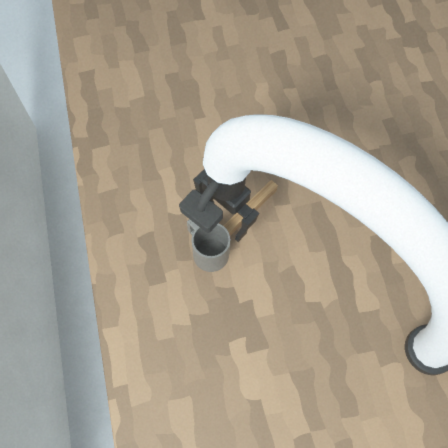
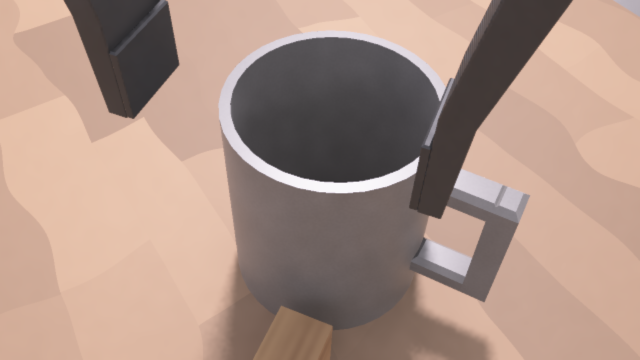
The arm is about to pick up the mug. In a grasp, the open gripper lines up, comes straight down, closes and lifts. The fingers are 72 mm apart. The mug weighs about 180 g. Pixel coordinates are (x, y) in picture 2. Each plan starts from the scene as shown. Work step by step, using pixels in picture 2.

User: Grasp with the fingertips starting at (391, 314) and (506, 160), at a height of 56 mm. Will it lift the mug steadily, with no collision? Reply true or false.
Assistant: Way in: clear.
The fingers overlap it by 12 mm from their tips.
Width at the pads: 11 mm
Once gripped, the pads press on it head-on.
Weight: about 180 g
Center of mass: (346, 202), 44 mm horizontally from the middle of where it's gripped
The pads can hold that.
Answer: true

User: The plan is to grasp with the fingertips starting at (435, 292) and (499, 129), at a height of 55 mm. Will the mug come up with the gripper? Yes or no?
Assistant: Way in: clear.
The fingers overlap it by 13 mm from their tips.
Width at the pads: 11 mm
Once gripped, the pads press on it head-on.
Weight: about 180 g
Center of mass: (346, 202), 44 mm horizontally from the middle of where it's gripped
The pads can hold that.
Answer: Yes

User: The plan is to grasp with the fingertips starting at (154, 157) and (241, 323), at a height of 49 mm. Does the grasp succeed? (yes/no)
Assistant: Way in: clear.
Between the pads: nothing. They close 4 mm to the side of it.
Answer: no

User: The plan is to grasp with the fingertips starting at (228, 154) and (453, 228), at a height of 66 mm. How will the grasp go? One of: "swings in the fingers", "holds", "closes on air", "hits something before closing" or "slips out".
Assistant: Way in: a finger hits the mug at (222, 125).
Answer: hits something before closing

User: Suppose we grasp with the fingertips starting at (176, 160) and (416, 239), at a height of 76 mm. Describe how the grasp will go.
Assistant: Way in: clear.
The fingers overlap it by 4 mm from their tips.
They meet a corner or a slope.
That's too steep for friction to hold.
Answer: It slips out as the fingers close.

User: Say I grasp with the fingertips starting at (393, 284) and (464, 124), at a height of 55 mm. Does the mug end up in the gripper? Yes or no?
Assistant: Way in: clear.
The fingers overlap it by 25 mm from their tips.
Width at the pads: 49 mm
Once gripped, the pads press on it head-on.
Weight: about 180 g
Center of mass: (346, 202), 26 mm horizontally from the middle of where it's gripped
The pads can hold that.
Answer: Yes
